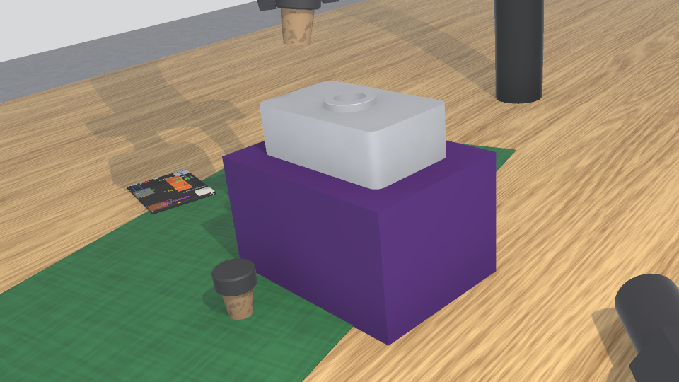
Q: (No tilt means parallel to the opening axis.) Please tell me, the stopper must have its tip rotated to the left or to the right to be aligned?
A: To the right.

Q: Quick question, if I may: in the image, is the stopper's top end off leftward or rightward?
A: It is off 8° rightward.

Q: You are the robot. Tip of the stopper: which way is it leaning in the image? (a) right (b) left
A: b

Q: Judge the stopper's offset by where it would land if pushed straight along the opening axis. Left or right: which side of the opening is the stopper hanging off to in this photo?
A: left

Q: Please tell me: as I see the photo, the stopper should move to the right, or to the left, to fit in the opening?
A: To the right

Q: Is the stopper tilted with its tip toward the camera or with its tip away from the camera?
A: It's tilted 5° with its tip toward the camera.

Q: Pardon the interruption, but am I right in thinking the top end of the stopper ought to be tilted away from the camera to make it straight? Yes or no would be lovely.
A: No
